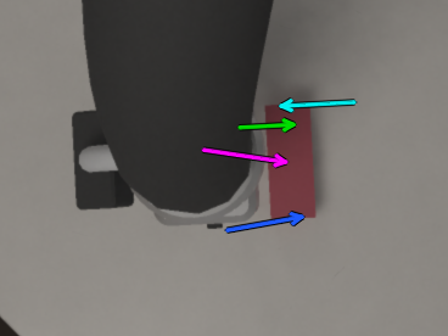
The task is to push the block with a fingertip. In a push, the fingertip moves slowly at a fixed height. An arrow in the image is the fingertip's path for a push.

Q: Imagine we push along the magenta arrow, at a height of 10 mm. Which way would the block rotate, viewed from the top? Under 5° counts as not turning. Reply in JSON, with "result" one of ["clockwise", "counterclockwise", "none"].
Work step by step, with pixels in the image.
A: The push goes from (203, 149) to (285, 161).
In the image, it goes mostly right.
The center of mass is at (290, 161).
The push's line passes through the center of mass.
Pushing right, through the center of mass, slides it with almost no turn.
Answer: {"result": "none"}
